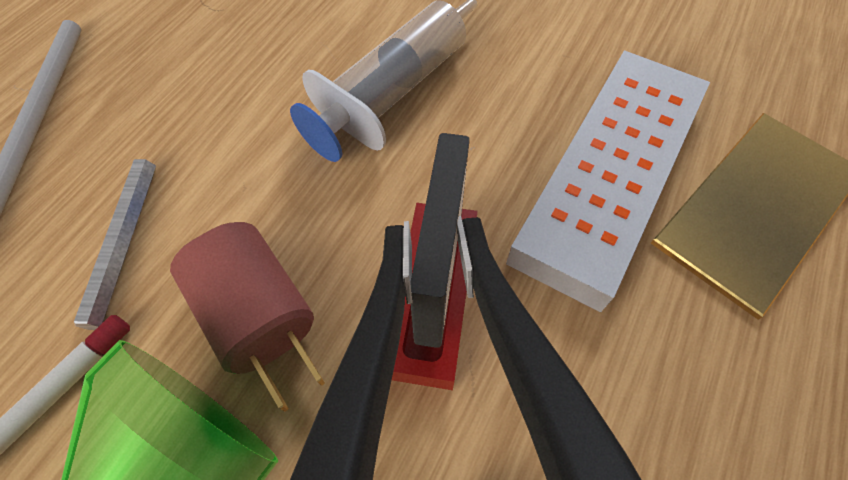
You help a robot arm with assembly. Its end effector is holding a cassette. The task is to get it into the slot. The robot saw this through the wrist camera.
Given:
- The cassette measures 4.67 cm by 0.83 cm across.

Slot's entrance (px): [433, 284]
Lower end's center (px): [438, 274]
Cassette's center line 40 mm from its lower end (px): [441, 208]
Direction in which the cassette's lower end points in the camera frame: [0.01, 0.47, 0.88]
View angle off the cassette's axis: 24°
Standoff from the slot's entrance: 7 mm
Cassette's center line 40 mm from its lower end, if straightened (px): [441, 208]
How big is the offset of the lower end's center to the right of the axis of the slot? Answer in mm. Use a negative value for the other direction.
2
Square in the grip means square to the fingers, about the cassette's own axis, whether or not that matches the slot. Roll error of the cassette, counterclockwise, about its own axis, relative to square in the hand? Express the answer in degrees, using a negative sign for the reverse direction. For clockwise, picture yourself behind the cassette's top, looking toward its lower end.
-14
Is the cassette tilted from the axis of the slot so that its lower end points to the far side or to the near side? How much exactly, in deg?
0°
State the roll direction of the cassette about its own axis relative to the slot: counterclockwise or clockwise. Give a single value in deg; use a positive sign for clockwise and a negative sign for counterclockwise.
0
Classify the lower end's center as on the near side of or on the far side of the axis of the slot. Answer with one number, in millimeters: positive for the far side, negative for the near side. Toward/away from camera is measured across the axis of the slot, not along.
0
